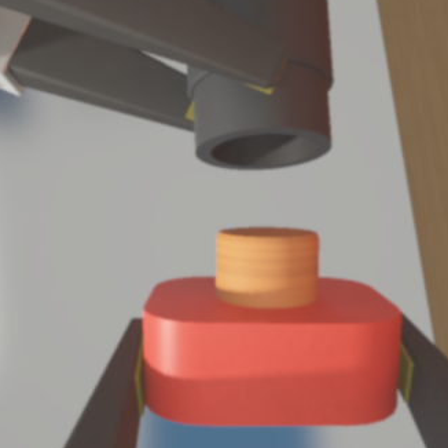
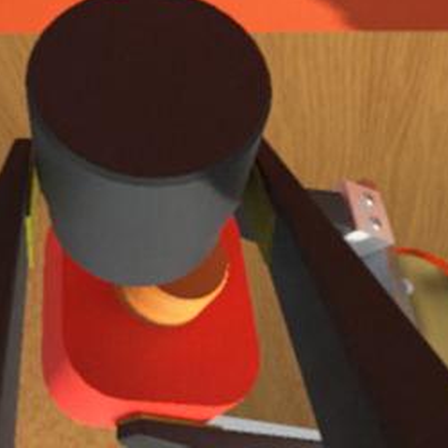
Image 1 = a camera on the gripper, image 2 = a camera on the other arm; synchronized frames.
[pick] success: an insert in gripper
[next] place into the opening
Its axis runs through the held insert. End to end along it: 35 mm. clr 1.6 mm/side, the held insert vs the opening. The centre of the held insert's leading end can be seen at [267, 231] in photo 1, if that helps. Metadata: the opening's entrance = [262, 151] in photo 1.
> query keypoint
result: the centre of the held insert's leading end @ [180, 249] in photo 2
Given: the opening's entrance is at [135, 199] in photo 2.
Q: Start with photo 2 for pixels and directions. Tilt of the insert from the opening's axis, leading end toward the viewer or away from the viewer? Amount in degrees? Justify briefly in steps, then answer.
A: Leading end at [180, 249]
30 mm back along its center line: [137, 301]
If it were straight, that would be at [169, 298]
The difference has a component of 11.8 px toward the viewer
At about 4.0 px/mm, that's 11.8 / 4.0 = 3.0 mm
Its back end leans asin(3.0 / 30) = 6° that way, so its leading end points away from the viewer
Final answer: Away, 6°

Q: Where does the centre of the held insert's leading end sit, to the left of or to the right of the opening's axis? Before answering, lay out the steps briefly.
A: Leading end at [180, 249], opening at [135, 199]
Gap along the axis ≈ 22.4 mm
Pushed straight in, it lands at [191, 202]
Its miss has a component of 55.7 px to the right
Scale that way ≈ 5.17 px/mm
Offset = 55.7 / 5.17 = 10.8 mm
Final answer: Right

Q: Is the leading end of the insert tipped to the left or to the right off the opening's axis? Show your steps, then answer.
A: Leading end at [180, 249]
30 mm back along its center line: [137, 301]
If it were straight, that would be at [169, 298]
The difference has a component of 30.9 px to the left
At about 4.06 px/mm, that's 30.9 / 4.06 = 7.6 mm
Its back end leans asin(7.6 / 30) = 15° that way, so its leading end points to the right
Final answer: Right
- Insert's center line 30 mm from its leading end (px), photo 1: [265, 359]
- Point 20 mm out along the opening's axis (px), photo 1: [266, 229]
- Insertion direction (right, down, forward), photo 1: [-0.03, -0.99, 0.16]
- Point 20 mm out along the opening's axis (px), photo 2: [130, 241]
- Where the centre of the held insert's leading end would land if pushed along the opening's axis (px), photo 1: [262, 137]
